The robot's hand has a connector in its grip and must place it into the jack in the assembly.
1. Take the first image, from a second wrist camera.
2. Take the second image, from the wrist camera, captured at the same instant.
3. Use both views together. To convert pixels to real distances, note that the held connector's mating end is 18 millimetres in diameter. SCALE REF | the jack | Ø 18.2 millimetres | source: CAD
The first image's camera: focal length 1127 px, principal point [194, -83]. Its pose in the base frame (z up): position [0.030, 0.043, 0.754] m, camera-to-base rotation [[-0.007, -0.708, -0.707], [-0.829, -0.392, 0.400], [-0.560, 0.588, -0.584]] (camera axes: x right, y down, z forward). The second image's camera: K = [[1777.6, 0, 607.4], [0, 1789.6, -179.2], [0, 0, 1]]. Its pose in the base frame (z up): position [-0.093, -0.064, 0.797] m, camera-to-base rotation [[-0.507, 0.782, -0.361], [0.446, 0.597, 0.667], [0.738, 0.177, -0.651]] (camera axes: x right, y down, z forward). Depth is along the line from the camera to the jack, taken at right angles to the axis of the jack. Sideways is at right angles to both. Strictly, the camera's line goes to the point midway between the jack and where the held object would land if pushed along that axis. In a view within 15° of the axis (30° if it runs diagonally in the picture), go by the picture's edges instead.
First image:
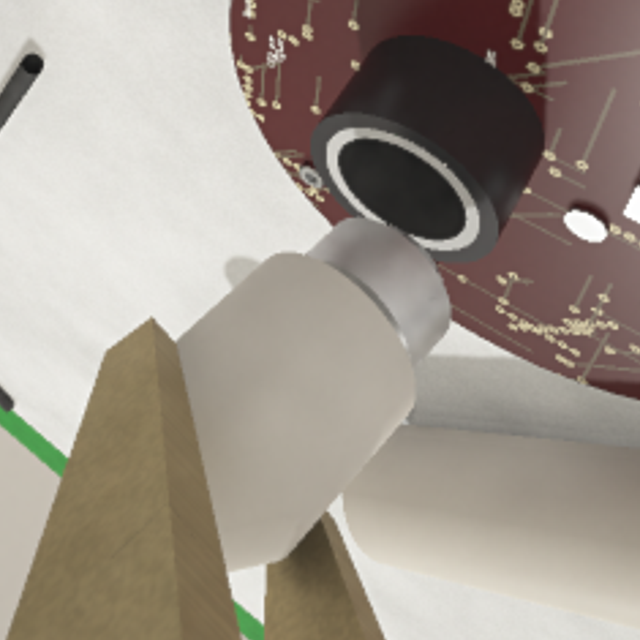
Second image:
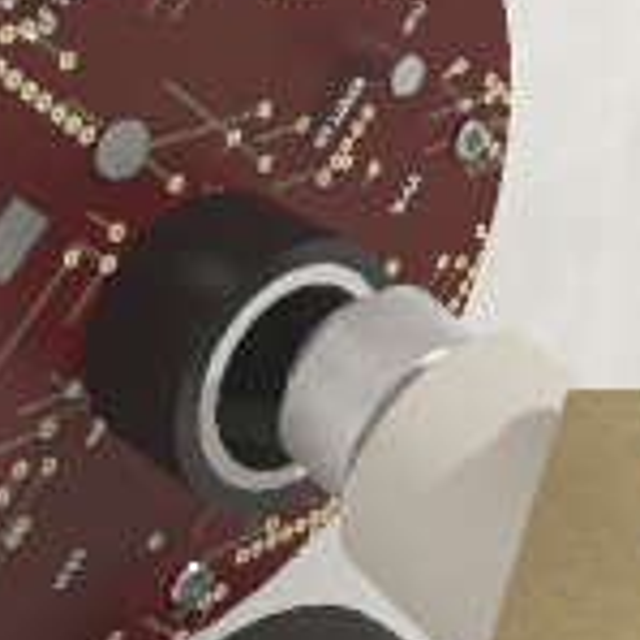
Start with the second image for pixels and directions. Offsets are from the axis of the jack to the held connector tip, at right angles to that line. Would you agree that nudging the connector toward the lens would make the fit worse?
Yes
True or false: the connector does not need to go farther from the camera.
False
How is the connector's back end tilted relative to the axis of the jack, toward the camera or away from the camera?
Away
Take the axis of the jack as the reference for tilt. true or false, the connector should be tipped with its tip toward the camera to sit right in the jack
false
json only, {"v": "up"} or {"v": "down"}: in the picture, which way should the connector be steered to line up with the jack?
{"v": "down"}
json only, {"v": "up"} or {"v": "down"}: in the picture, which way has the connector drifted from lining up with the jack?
{"v": "up"}
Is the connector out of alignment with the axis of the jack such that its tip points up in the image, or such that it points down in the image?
Up
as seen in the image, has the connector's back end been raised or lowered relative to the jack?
it's been lowered.
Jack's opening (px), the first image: [400, 189]
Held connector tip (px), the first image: [401, 267]
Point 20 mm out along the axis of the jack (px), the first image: [323, 313]
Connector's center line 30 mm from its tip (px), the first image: [242, 429]
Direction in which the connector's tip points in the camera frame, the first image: [0.69, -0.40, 0.61]
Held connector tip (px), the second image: [342, 357]
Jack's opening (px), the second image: [295, 376]
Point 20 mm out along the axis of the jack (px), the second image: [438, 464]
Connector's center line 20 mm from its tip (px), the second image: [492, 492]
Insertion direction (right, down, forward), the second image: [-0.74, -0.18, 0.65]
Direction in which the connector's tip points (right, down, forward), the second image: [-0.72, -0.39, 0.58]
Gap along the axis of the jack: 7.8 mm
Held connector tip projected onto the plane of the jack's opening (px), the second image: [288, 325]
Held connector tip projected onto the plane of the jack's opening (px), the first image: [428, 220]
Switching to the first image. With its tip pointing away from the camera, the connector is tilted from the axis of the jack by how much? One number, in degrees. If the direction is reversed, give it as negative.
7
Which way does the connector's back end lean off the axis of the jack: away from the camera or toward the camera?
Toward
